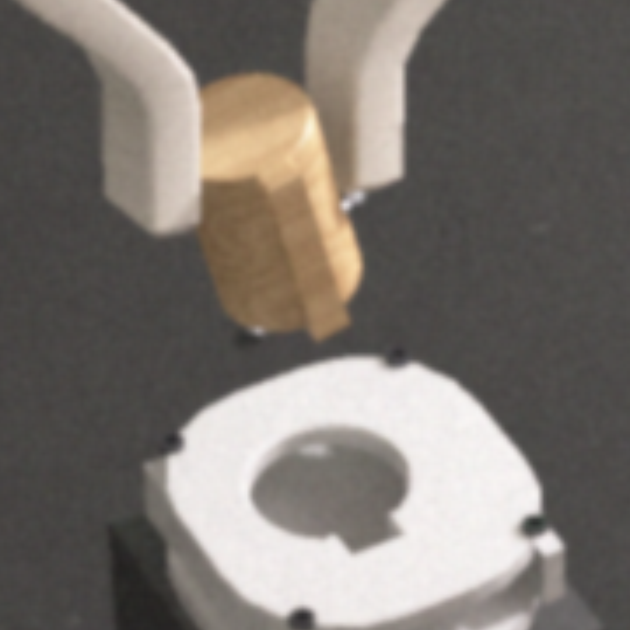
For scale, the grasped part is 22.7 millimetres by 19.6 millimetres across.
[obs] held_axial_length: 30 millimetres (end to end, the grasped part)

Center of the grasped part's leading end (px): (290, 278)
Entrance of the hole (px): (327, 480)
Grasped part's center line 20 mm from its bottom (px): (257, 179)
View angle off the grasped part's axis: 44°
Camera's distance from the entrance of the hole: 63.8 cm
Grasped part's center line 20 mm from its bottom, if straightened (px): (286, 166)
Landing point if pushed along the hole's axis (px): (295, 439)

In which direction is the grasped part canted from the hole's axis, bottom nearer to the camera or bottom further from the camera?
Further

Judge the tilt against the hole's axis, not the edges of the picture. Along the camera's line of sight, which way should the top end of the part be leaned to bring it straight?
Away from the camera

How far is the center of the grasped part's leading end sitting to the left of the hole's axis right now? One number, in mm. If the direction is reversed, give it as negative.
4

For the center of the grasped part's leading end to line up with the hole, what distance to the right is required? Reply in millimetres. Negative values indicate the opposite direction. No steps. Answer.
4

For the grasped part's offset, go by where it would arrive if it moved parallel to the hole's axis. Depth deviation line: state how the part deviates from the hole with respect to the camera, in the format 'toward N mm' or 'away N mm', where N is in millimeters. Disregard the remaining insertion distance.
away 9 mm

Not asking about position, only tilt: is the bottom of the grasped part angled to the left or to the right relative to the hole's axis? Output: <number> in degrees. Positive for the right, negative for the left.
11

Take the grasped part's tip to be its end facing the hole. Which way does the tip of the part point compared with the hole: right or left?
Right
